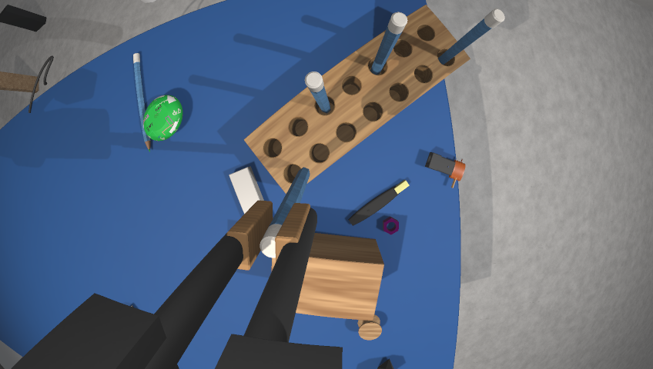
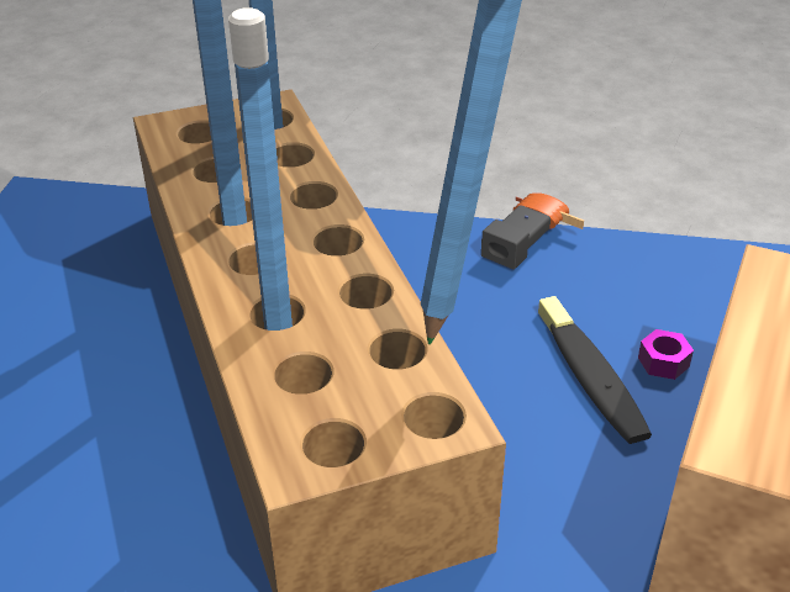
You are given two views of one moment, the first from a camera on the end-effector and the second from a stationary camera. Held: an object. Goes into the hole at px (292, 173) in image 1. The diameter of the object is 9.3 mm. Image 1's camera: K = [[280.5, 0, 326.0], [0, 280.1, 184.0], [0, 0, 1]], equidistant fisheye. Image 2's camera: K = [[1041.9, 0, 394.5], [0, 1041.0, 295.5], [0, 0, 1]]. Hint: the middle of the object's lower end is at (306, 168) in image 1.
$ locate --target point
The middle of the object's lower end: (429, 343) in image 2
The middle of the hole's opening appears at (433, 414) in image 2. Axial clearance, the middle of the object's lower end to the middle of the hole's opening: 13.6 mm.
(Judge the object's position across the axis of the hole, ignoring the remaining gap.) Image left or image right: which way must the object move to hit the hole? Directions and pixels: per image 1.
Image left
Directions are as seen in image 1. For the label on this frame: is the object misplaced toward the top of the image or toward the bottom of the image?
Top
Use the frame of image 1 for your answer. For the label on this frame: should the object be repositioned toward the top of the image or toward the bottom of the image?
Bottom
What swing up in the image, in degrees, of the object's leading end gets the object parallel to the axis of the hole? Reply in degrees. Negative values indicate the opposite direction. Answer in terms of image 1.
-7.7
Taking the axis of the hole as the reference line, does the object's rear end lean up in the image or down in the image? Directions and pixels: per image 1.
Down
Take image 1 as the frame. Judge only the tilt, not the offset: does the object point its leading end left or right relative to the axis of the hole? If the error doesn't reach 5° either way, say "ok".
ok
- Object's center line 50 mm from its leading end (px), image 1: (298, 185)
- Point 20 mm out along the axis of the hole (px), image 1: (288, 176)
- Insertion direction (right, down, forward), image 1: [0.05, -0.14, 0.99]
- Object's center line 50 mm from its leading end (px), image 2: (459, 199)
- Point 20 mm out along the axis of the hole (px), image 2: (435, 362)
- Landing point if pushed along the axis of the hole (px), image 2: (428, 378)
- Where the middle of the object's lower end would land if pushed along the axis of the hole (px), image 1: (308, 167)
